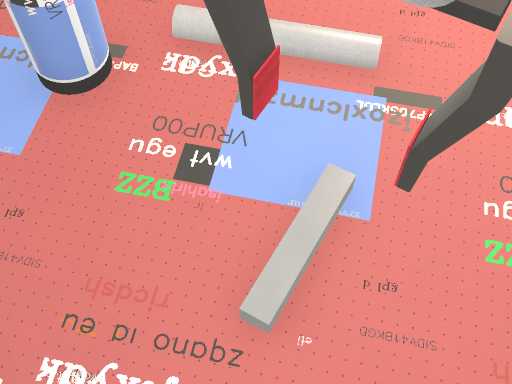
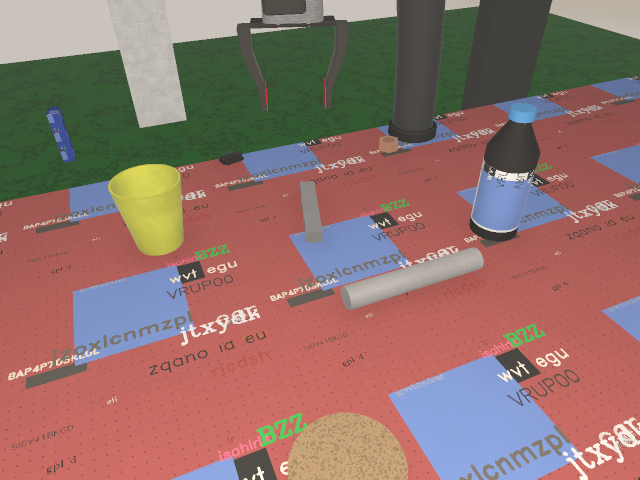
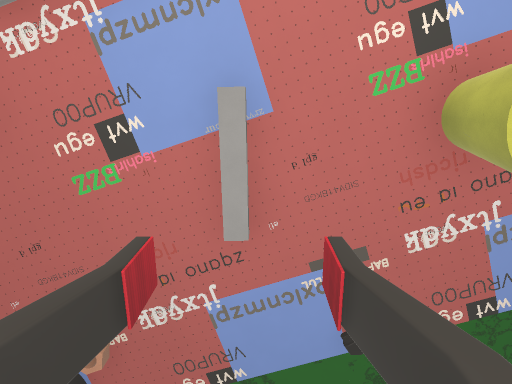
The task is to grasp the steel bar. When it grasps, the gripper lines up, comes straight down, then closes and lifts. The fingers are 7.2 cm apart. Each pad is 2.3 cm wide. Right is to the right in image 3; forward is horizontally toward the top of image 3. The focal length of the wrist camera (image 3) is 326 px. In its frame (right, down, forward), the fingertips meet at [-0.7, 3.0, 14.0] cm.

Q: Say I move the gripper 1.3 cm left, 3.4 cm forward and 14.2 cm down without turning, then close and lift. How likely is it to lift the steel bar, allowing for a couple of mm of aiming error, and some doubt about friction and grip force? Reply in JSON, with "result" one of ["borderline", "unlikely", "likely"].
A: {"result": "borderline"}

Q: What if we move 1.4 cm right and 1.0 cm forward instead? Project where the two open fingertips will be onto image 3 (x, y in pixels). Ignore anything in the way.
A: [187, 239] and [358, 239]

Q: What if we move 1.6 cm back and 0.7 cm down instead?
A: [162, 284] and [317, 284]
